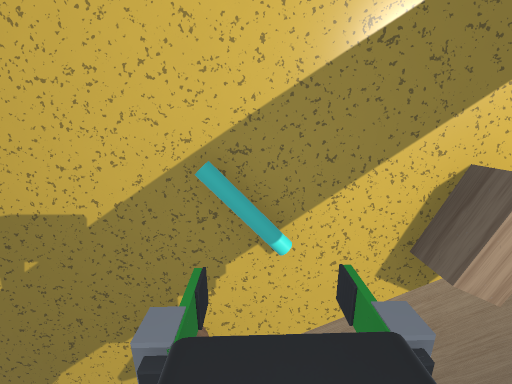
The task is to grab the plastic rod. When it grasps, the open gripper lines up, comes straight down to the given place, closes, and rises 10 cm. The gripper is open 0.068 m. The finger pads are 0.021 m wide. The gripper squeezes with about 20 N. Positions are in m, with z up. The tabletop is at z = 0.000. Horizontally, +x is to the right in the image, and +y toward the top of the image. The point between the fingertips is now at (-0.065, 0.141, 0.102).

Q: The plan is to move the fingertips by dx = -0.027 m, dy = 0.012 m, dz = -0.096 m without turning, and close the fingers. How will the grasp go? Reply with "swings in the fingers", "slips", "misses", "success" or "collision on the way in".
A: success

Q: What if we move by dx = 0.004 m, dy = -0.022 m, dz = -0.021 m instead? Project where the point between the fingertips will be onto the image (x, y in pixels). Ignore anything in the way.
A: (275, 291)

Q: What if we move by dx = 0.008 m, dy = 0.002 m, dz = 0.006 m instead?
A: (289, 288)

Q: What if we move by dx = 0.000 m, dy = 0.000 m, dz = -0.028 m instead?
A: (268, 255)

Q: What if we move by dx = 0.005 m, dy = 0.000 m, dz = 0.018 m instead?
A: (287, 308)

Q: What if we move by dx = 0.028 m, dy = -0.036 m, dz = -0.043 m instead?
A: (304, 287)

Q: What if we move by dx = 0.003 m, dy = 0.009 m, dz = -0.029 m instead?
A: (273, 241)

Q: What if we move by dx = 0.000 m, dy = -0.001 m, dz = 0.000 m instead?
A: (272, 285)
